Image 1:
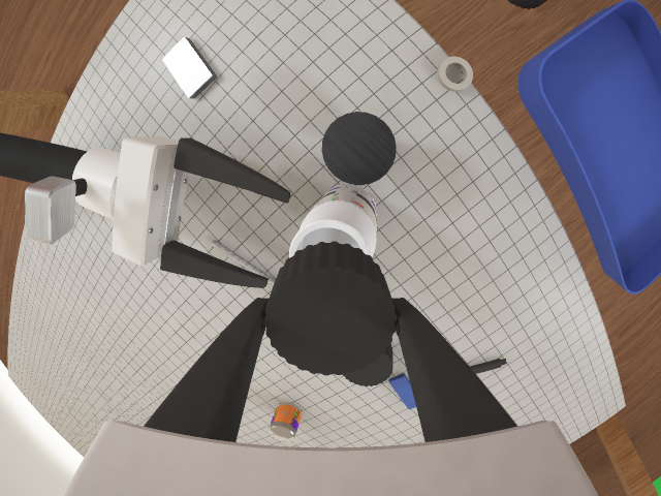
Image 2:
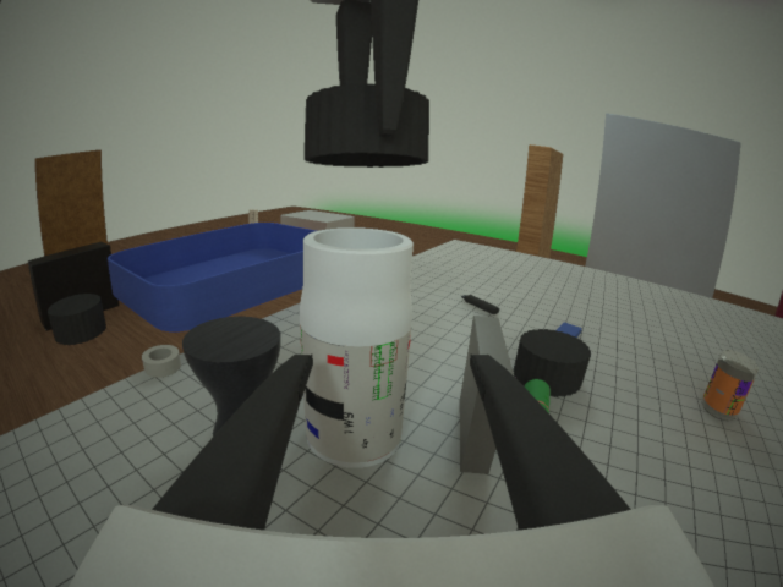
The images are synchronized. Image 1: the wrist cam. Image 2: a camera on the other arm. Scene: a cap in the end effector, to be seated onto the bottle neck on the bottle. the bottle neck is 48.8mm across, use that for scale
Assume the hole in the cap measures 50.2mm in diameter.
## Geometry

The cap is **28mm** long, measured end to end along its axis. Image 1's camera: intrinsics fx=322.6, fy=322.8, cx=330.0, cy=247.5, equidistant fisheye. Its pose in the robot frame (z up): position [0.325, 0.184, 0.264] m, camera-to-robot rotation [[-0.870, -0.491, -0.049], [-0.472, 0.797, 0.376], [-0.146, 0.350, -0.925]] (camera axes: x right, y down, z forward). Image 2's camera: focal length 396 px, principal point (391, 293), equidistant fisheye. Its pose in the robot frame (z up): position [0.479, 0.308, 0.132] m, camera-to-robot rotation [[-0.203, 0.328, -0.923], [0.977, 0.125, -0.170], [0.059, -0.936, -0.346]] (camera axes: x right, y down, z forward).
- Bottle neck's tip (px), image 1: (329, 260)
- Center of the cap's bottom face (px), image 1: (330, 294)
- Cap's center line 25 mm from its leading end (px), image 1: (330, 323)
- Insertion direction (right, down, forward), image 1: [0.15, -0.35, 0.93]
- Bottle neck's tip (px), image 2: (358, 238)
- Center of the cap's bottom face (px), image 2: (366, 160)
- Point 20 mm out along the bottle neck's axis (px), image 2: (360, 193)
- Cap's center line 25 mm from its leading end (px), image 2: (367, 107)
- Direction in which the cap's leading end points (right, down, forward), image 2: [-0.02, 0.98, 0.21]
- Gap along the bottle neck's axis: 3.41 cm
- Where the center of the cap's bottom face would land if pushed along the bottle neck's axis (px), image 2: (362, 235)
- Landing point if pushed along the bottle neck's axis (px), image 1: (339, 266)
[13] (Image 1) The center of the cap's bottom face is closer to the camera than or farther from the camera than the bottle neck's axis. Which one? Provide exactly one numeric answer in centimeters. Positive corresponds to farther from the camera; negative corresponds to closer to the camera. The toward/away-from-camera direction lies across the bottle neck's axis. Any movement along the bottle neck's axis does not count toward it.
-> 0.15
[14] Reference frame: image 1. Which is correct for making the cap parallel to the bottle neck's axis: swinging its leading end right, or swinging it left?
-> Right
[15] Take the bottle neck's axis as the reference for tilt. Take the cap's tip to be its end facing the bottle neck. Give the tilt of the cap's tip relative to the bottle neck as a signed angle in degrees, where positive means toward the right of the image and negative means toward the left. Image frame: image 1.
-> -8°
